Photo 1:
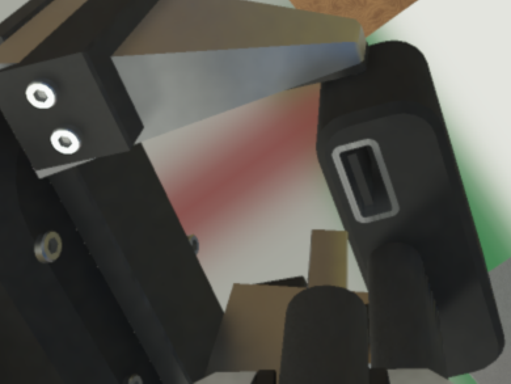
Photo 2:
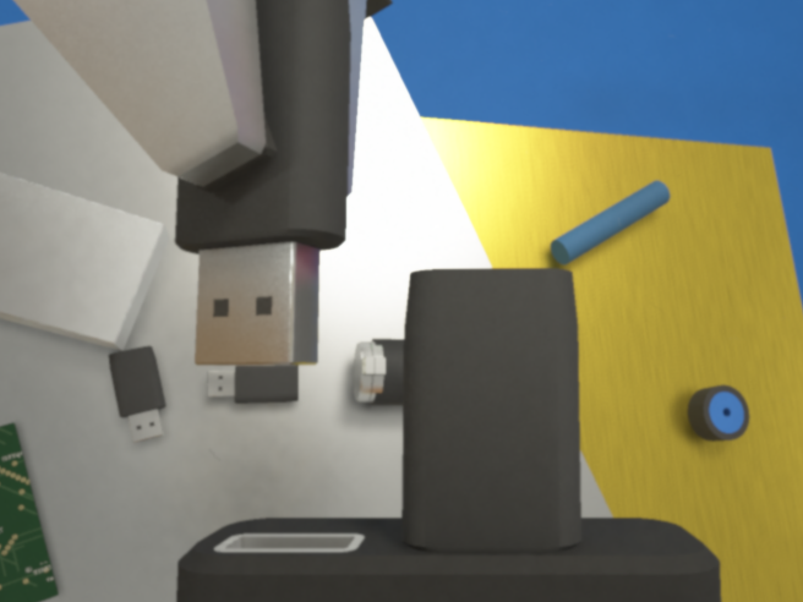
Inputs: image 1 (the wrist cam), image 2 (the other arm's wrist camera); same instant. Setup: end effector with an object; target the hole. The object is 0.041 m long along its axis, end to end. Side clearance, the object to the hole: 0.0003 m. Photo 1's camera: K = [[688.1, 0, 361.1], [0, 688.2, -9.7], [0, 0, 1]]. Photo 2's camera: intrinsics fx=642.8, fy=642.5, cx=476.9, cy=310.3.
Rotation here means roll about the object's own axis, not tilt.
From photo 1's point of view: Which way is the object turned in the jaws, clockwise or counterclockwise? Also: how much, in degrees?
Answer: 5° clockwise
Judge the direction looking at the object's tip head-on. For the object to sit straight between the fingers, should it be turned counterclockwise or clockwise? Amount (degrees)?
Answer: 5° clockwise
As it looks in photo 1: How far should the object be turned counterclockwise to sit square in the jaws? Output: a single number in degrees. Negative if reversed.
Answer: 5
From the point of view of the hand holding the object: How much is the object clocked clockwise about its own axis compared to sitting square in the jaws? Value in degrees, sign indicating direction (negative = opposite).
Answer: 5
